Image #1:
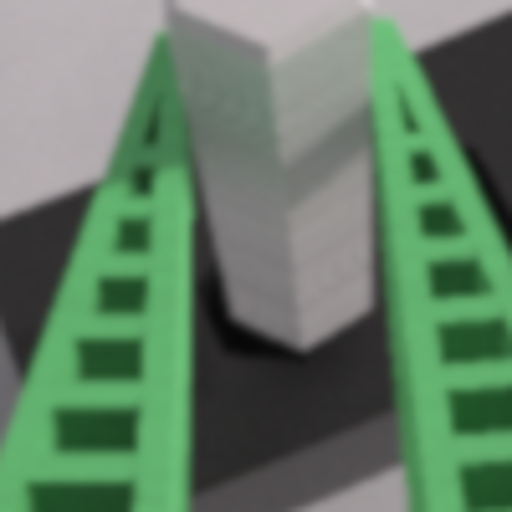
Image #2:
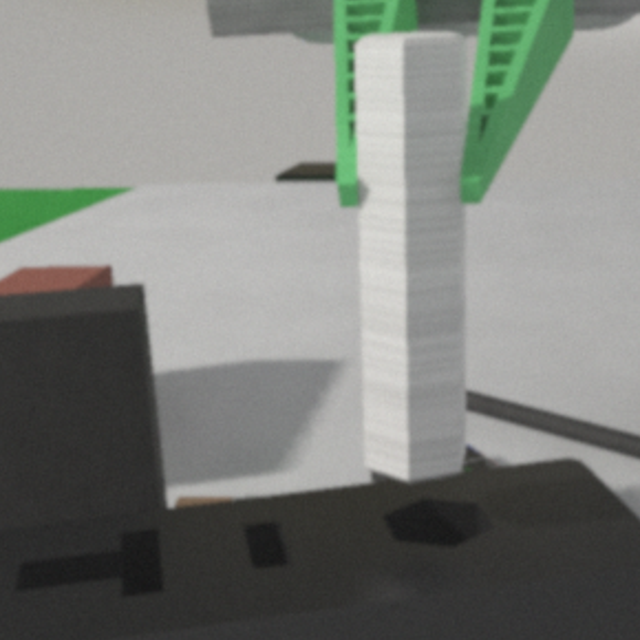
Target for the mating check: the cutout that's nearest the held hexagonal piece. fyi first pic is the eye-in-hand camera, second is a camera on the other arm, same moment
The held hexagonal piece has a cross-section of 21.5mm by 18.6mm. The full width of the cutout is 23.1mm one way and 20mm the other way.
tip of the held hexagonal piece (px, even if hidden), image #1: (300, 280)
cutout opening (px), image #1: (271, 295)
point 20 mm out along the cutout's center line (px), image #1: (267, 245)
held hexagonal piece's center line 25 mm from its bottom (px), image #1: (292, 209)
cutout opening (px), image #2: (437, 521)
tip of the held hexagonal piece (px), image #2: (416, 463)
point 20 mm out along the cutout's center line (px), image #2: (434, 427)
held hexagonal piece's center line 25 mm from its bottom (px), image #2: (414, 343)
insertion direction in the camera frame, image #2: [0.06, 0.96, 0.28]
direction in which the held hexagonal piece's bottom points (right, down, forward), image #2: [0.03, 0.96, 0.29]
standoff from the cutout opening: 1.14 cm
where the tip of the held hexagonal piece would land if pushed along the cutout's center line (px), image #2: (418, 516)
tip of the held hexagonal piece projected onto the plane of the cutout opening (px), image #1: (300, 307)
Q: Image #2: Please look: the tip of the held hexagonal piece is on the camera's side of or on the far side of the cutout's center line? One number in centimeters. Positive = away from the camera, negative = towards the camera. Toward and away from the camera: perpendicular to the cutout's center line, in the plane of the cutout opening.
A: 0.27
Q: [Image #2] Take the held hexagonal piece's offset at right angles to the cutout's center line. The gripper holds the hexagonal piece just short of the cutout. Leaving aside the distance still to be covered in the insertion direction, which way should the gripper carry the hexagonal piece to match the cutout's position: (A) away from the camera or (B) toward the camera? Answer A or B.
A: B
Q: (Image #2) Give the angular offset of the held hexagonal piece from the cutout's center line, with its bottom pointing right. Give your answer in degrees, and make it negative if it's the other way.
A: -2
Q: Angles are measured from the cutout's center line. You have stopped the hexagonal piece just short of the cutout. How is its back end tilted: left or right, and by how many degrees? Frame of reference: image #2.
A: Right, 2°
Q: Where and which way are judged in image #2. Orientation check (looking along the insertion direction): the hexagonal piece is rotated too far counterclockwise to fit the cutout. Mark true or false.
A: False
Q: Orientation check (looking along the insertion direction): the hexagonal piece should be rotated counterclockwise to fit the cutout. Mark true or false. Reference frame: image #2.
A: True
